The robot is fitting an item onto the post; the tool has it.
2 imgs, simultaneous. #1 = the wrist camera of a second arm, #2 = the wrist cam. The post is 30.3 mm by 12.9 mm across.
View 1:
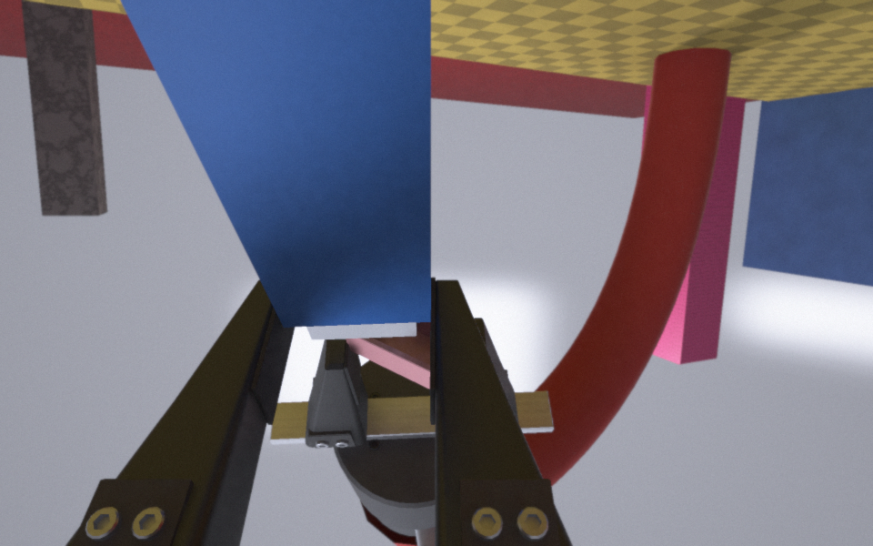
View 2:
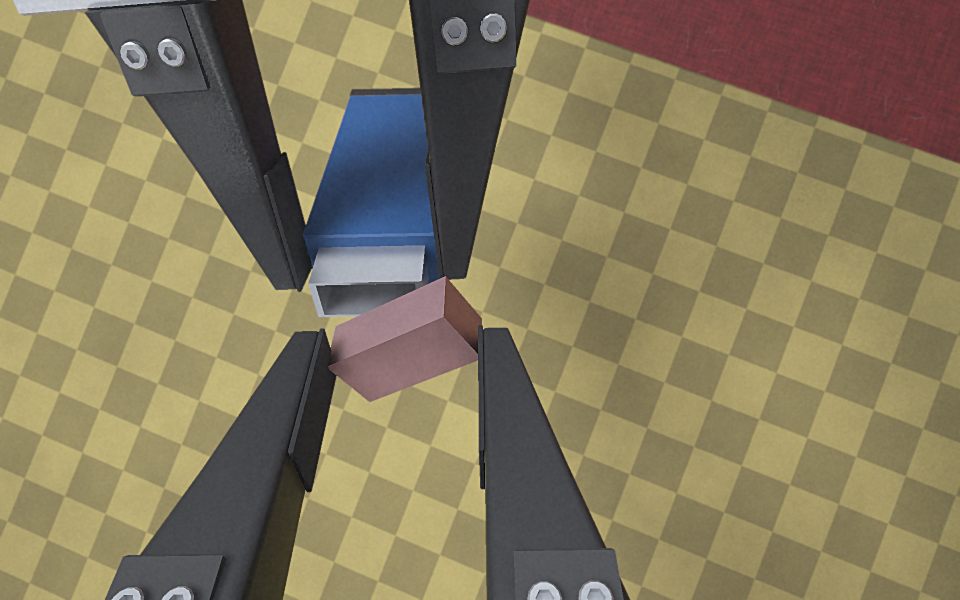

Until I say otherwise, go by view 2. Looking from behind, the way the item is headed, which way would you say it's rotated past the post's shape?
Counterclockwise.

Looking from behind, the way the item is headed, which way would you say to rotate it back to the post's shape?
Clockwise.

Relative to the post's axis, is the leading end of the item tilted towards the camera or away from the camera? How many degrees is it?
0 degrees

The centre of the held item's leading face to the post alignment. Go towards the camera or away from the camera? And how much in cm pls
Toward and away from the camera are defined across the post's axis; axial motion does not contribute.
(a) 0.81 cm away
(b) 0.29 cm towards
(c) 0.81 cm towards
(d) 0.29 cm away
d

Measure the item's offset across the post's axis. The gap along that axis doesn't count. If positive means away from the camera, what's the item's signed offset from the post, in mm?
-2.9 mm

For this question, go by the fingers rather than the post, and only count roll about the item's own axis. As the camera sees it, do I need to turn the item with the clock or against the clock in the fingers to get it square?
with

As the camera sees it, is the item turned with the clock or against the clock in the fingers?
against

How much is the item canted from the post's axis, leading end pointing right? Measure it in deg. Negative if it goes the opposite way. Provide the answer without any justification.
0

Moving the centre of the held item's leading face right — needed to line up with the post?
No
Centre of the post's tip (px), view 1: (365, 318)
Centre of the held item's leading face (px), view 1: (405, 331)
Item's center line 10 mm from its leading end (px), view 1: (406, 345)
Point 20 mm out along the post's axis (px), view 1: (371, 347)
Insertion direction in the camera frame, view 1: [0.01, -0.55, -0.83]
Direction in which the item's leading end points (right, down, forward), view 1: [0.01, -0.55, -0.83]
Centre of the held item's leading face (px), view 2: (408, 321)
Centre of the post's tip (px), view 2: (368, 299)
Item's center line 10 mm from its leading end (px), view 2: (405, 350)
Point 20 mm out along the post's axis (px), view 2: (358, 355)
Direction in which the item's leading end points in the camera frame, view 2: [-0.01, -0.70, 0.72]
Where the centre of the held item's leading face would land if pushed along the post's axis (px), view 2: (411, 298)
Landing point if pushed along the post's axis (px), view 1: (404, 317)
